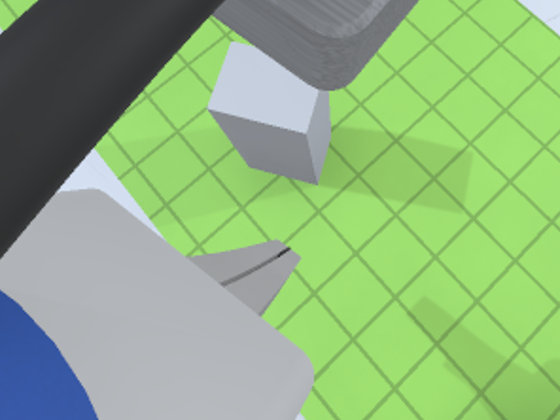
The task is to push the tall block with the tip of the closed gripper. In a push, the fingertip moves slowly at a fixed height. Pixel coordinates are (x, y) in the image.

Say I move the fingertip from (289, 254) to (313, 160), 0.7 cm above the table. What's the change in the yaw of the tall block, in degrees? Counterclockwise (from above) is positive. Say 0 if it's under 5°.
22
